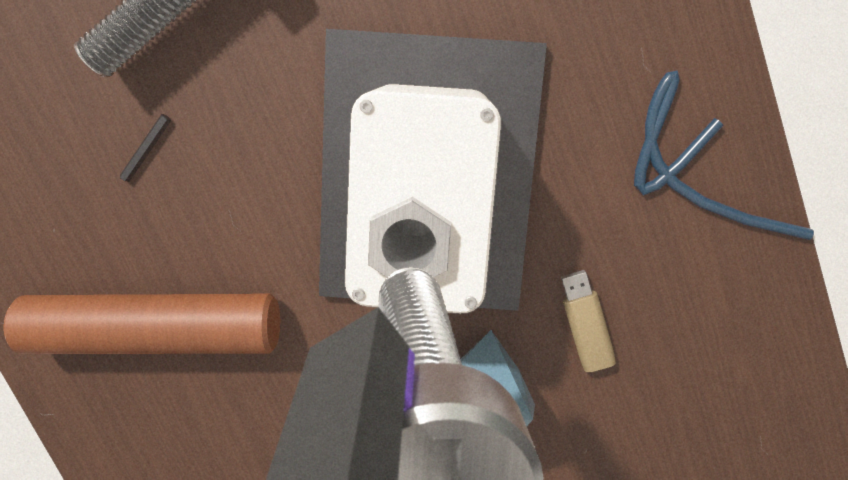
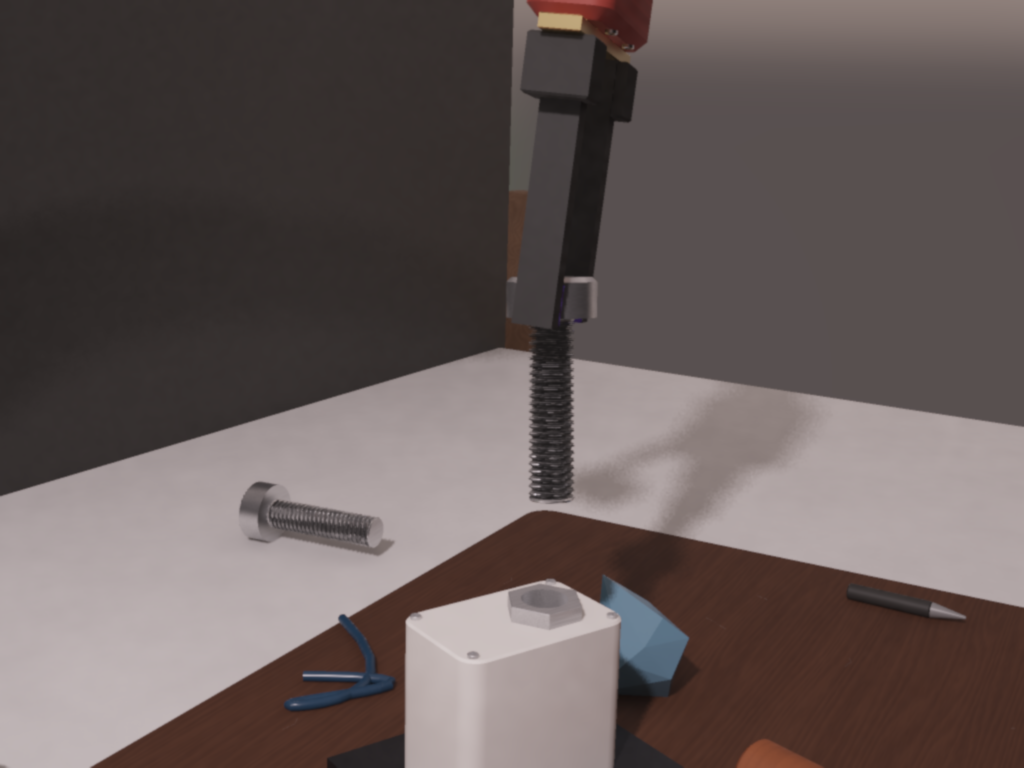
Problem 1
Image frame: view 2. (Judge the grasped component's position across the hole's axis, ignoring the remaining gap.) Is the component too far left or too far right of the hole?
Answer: right

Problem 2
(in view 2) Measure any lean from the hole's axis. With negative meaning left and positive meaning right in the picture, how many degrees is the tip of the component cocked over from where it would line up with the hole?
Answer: 1.9°

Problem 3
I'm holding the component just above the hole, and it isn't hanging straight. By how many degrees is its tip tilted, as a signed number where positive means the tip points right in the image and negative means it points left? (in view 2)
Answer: 1.9°

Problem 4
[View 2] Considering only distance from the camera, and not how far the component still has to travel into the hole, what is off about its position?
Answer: It is too far from the camera

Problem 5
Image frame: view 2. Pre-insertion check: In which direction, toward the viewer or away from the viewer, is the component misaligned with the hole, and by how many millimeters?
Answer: Away from the viewer, 5.0 mm

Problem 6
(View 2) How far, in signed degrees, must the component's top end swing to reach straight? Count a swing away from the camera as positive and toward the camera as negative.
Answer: -7.8°

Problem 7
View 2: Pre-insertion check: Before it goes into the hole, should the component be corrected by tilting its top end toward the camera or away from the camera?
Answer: Its top end should be tilted 7.8° toward the camera.
